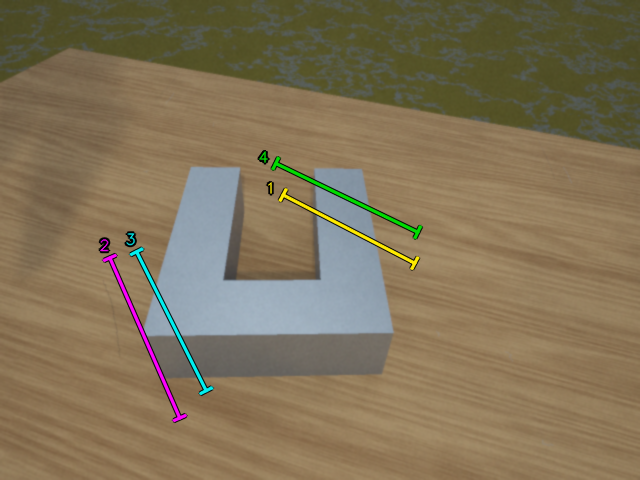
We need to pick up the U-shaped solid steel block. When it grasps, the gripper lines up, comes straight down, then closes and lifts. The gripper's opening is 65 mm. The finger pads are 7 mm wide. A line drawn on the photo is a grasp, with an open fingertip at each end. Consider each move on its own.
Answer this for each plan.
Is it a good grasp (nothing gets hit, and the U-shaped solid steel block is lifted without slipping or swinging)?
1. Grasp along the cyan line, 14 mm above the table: No.
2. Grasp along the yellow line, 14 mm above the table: No.
